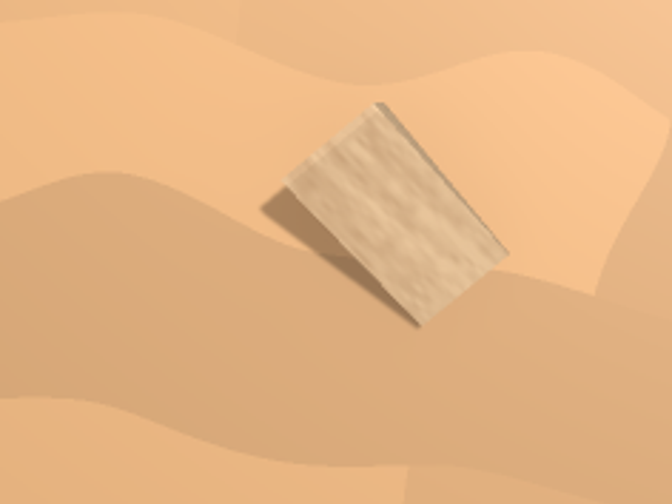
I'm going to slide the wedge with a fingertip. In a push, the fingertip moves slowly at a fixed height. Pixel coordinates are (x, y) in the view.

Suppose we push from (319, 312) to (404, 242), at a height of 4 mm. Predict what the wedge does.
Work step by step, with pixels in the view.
In the view, it goes mostly right.
The center of mass is at (384, 197).
The push's line passes below the center of mass.
Pushing right, below the center of mass, turns it counterclockwise.
Answer: It slides, and turns counterclockwise by about 35° (seen from above).
